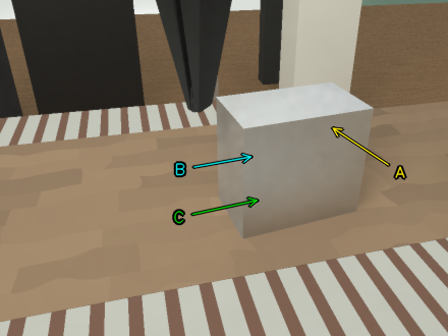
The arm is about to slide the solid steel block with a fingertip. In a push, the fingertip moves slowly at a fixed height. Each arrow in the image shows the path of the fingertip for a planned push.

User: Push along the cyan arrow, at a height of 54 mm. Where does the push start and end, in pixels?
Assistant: From (193, 167) to (250, 156)

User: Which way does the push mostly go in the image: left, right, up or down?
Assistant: right

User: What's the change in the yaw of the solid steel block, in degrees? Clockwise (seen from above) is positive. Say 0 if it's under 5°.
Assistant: 0
